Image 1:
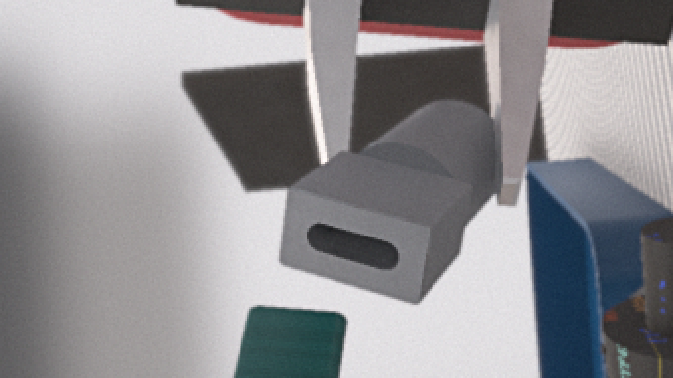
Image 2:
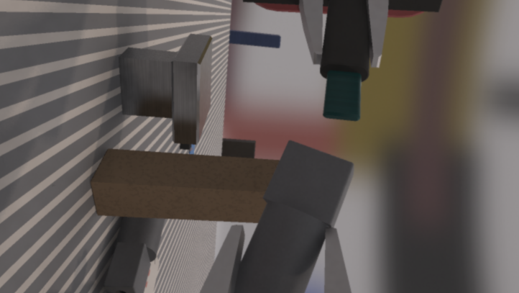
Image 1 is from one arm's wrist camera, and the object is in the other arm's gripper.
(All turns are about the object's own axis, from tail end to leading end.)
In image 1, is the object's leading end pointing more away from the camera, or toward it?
toward
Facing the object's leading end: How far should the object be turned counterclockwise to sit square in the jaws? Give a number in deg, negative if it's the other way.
3
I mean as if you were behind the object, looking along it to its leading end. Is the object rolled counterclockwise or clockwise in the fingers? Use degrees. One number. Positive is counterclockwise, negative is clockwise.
3
